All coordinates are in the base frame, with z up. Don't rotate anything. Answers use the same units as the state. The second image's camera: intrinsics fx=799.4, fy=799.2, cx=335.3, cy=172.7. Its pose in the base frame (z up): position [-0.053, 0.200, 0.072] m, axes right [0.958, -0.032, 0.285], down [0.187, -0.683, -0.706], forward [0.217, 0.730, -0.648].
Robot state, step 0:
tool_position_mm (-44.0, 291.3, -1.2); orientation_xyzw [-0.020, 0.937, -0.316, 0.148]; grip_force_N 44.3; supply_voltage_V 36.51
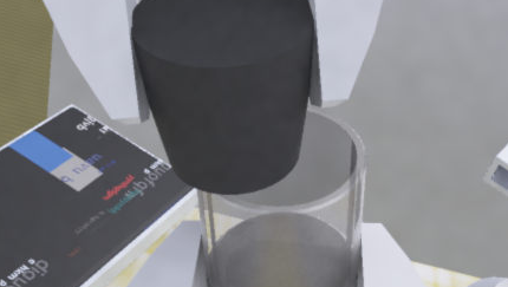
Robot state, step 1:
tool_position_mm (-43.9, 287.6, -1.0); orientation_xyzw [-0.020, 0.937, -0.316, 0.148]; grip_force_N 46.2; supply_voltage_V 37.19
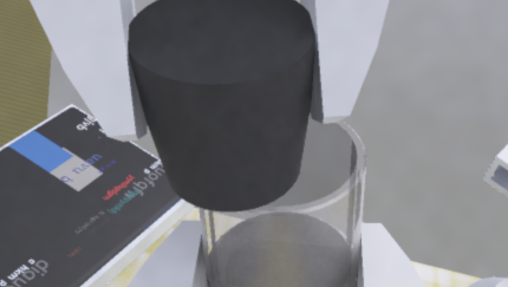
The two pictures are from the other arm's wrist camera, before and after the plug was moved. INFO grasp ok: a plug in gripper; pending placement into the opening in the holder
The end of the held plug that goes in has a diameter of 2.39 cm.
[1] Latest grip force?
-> 46.2 N
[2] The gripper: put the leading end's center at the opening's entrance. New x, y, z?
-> (-36.6, 292.9, -1.3)
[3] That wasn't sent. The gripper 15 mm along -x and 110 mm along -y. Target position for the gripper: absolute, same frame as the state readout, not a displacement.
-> (-58.9, 177.6, -1.0)
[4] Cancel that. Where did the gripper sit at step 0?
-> (-44.0, 291.3, -1.2)
